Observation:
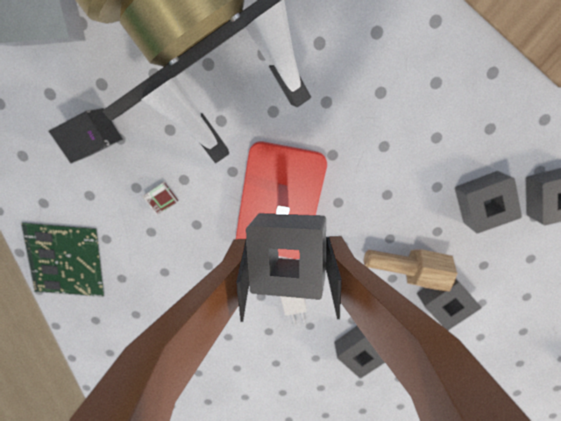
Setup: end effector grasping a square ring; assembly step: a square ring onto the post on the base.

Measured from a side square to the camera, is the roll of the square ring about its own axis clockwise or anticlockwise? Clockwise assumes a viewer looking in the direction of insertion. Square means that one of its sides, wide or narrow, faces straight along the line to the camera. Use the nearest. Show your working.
Across its leading end, its midline runs from (258, 244) to (326, 248)
Square to the camera, that would run from (260, 232) to (323, 260)
So it's rolled about 23° anticlockwise
So: Anticlockwise
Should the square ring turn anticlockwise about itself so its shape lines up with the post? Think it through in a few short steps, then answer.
Across its leading end, its midline runs from (258, 244) to (326, 248)
Matched to the post, that would run from (259, 237) to (325, 255)
So it's rolled about 13° anticlockwise
So: No
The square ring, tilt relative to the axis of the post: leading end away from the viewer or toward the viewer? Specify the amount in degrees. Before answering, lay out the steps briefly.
Leading end at (291, 246)
10 mm back along its center line: (287, 255)
If it were straight, that would be at (292, 256)
The difference has a component of 1.1 px toward the viewer
At about 2.05 px/mm, that's 1.1 / 2.05 = 0.5 mm
Its rear end leans asin(0.5 / 10) = 3° that way, so its leading end points away from the viewer
So: 3 degrees away
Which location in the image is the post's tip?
(282, 212)
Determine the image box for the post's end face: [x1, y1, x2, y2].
[276, 206, 289, 218]
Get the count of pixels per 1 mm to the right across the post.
1.8
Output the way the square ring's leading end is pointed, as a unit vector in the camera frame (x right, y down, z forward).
[0.21, -0.31, 0.93]
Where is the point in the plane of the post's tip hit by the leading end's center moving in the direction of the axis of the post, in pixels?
(289, 213)
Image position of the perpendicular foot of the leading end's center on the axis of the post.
(282, 245)
